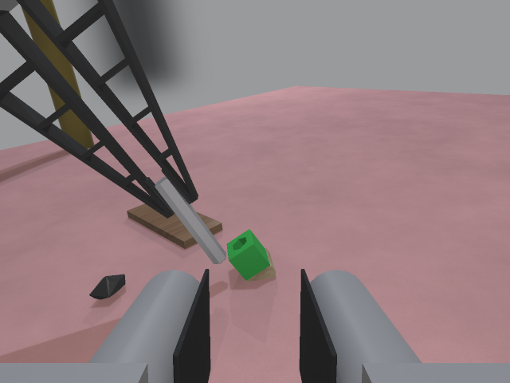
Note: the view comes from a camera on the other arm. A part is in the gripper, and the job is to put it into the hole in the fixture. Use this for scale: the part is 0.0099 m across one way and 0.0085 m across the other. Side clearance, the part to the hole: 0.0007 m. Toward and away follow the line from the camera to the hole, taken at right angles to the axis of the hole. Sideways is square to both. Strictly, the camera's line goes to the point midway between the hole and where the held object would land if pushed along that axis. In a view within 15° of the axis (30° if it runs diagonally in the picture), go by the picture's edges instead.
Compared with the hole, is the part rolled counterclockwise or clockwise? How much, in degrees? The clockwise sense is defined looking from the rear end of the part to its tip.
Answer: Unclear from this view: somewhere between 30.0° clockwise and 2.0° clockwise. I'd look again from closer, or from another side.
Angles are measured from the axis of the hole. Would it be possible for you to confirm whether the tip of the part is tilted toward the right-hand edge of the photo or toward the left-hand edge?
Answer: It is tilted toward the left-hand edge.
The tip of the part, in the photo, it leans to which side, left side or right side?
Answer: left
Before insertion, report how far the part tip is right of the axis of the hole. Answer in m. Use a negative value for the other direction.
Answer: -0.0144
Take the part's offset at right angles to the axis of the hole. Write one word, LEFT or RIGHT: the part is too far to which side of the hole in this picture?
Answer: LEFT
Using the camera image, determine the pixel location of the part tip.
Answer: (220,259)
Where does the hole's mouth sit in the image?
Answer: (239,243)
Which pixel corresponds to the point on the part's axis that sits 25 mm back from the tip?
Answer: (197,228)
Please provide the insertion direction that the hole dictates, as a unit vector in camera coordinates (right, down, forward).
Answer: [0.55, 0.75, 0.37]
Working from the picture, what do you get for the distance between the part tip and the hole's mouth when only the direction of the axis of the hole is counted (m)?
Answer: 0.0004
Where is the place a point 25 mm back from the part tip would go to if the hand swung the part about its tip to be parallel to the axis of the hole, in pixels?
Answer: (195,229)
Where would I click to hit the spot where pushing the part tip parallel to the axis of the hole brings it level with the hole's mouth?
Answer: (221,259)
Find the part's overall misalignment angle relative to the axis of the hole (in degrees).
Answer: 3.7
